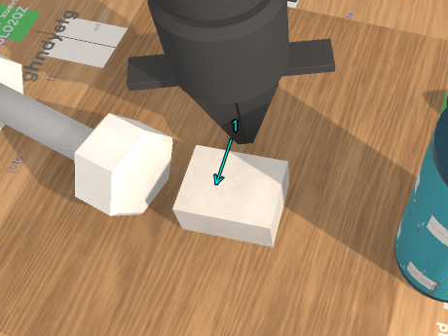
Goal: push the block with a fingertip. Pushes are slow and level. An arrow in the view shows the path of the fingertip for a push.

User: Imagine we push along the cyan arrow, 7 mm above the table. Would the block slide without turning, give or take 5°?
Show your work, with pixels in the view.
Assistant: The push goes from [231, 139] to [216, 183].
In the view, it goes mostly down.
The center of mass is at [234, 195]. Projected to the push's height, it's at [235, 200].
The push's line passes left of the center of mass.
Pushing down, left of the center of mass, turns it counterclockwise.
Answer: No.
